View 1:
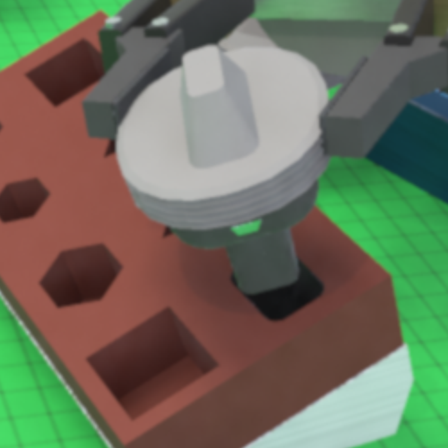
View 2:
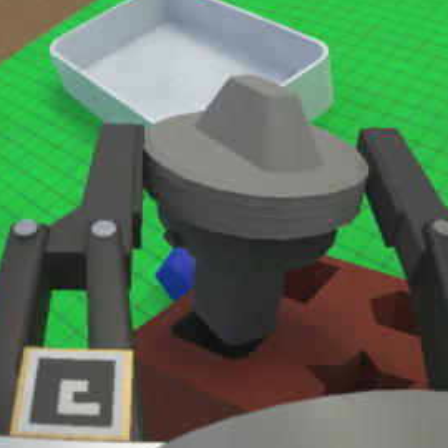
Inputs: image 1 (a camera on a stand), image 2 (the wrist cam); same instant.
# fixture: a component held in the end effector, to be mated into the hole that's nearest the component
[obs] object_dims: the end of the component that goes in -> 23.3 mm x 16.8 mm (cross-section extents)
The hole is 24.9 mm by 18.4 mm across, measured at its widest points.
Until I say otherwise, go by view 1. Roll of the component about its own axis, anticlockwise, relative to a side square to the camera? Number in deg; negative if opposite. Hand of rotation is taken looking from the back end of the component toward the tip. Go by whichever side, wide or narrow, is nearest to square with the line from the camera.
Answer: -5
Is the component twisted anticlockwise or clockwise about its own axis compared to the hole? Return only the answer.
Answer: Clockwise
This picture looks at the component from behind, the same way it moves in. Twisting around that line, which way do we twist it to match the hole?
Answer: Counterclockwise.
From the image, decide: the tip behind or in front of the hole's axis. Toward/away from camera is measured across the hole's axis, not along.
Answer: Behind
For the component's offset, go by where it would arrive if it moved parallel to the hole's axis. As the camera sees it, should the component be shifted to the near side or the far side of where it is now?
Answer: the near side
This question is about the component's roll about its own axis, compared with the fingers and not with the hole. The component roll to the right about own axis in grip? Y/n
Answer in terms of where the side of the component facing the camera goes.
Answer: Yes
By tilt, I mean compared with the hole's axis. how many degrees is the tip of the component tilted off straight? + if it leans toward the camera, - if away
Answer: +3°
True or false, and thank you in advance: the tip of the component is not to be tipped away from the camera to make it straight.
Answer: False
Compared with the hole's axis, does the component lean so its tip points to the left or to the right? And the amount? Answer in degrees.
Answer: Right, 2°
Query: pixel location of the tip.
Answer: [266, 261]
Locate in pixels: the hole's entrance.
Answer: [276, 282]
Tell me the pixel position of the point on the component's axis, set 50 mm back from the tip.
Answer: [221, 125]
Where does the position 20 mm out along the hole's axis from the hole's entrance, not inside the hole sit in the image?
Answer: [263, 234]
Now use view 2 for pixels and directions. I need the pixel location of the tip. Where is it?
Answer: [231, 318]
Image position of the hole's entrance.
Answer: [219, 331]
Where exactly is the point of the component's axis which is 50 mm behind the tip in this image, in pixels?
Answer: [254, 153]
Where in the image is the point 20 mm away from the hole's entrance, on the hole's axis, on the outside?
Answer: [224, 271]
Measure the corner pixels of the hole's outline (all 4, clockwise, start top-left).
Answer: [166, 330], [202, 303], [272, 330], [240, 362]
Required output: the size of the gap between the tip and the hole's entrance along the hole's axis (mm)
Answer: 6.0 mm
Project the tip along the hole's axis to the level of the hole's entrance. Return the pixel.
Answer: [230, 335]
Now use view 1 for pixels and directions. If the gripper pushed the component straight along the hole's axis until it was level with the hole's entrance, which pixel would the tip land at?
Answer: [270, 275]
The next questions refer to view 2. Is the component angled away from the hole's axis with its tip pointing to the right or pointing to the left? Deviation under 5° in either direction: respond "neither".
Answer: neither
